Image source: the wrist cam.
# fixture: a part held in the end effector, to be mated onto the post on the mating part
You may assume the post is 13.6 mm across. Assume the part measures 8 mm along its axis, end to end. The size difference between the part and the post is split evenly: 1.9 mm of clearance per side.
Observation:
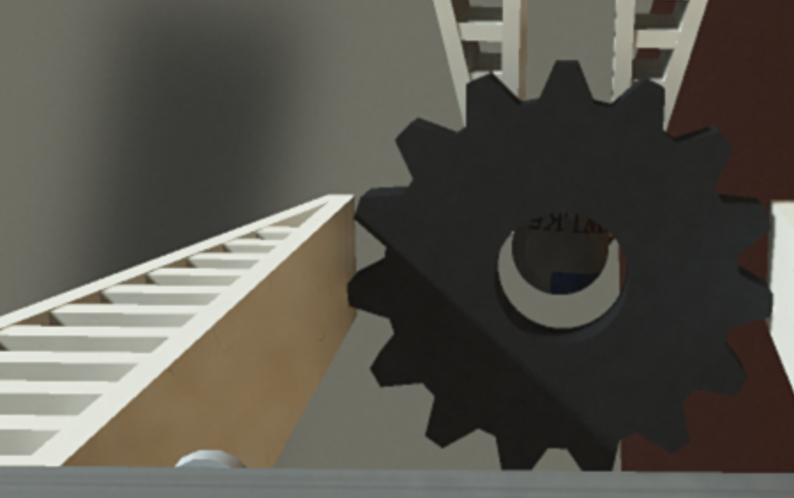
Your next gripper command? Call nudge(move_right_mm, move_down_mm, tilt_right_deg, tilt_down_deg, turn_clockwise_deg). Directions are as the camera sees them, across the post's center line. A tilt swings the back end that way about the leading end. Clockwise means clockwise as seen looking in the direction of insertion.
nudge(-0.4, -1.6, 0, 0, 0)
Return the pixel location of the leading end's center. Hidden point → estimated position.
(562, 265)
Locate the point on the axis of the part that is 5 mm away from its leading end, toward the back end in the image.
(561, 273)
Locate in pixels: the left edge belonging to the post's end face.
(525, 250)
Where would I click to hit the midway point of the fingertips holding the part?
(562, 258)
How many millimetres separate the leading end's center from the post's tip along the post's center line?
Hard to tell when looking along the axis: about 0 to 7 mm. A look from the side would settle it.
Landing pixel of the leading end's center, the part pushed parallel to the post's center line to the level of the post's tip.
(563, 261)
